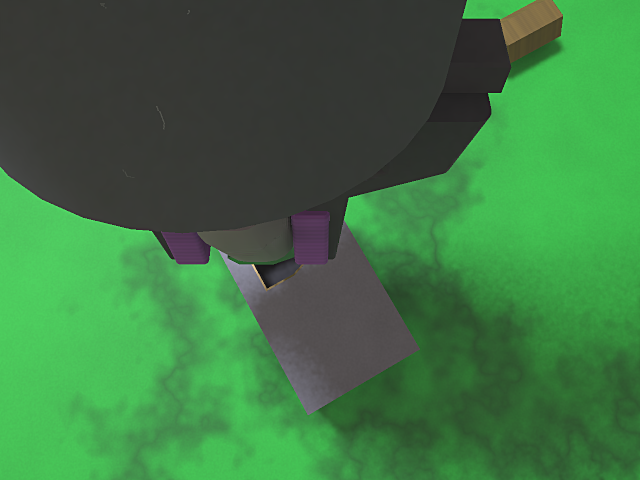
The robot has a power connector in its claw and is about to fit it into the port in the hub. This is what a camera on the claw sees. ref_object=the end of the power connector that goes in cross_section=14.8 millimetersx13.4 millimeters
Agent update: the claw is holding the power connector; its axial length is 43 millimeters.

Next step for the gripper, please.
Swing the power connector's back end 4° right, pivoting on its lower end. Twist it 30° counterclockwise, as seen from its back end. Move the power connector 0.9 mm right and 1.3 mm down in the image. Then push it straight in.

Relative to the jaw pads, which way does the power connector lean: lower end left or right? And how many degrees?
3° right

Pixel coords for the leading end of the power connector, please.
(268, 239)

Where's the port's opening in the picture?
(278, 257)

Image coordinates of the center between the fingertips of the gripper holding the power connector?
(254, 231)

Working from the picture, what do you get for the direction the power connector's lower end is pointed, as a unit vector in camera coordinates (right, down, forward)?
[0.06, 0.15, 0.99]

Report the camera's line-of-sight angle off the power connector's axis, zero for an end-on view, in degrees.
12

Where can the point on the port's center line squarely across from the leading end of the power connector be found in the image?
(271, 244)

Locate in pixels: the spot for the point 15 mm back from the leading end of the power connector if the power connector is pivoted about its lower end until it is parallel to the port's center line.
(262, 229)

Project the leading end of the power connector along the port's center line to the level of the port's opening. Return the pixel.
(275, 252)
